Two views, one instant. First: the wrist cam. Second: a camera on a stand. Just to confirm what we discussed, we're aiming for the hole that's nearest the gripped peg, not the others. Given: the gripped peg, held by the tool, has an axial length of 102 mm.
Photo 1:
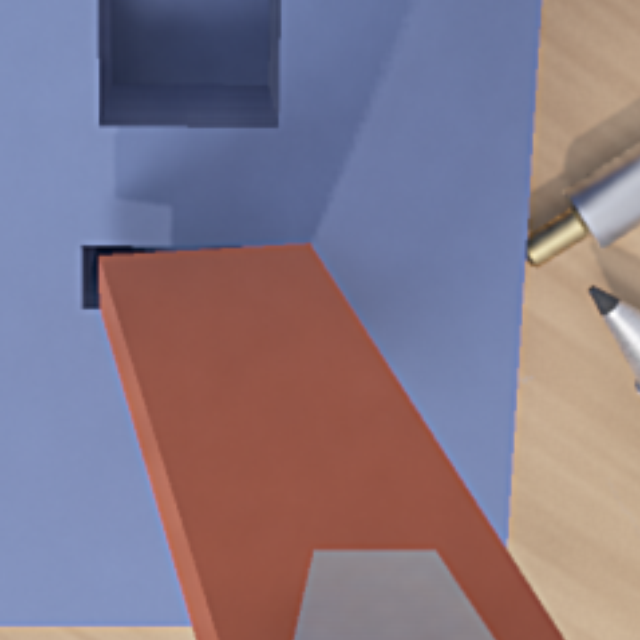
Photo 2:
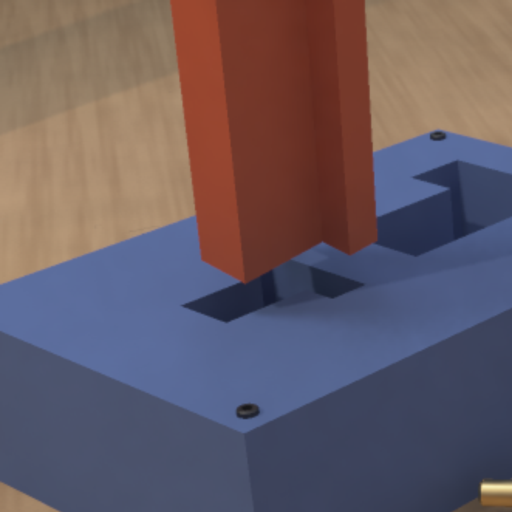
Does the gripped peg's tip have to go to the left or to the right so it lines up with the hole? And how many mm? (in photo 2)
4 mm left
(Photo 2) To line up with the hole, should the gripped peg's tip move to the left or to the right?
Left
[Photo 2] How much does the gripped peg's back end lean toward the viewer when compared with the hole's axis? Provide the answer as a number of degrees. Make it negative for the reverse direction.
11.1
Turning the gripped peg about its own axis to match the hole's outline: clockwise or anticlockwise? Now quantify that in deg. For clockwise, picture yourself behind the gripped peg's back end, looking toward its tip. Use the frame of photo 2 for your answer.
0.9° clockwise
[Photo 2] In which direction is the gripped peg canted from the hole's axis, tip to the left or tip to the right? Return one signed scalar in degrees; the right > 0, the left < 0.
-1.1
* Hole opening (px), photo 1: x=188, y=348
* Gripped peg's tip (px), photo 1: x=206, y=346
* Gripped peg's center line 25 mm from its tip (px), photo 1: x=239, y=427
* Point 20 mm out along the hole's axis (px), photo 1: x=188, y=395
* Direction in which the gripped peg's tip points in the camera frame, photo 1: [-0.21, -0.39, 0.90]
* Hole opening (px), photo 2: x=261, y=290
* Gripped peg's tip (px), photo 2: x=277, y=243
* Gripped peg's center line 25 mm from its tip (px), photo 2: x=267, y=136
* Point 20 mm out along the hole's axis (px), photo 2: x=250, y=199
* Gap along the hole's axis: 10 mm
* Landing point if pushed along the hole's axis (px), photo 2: x=282, y=288
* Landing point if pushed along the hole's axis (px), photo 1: x=205, y=325
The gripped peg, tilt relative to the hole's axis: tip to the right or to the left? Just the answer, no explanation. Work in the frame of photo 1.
Left
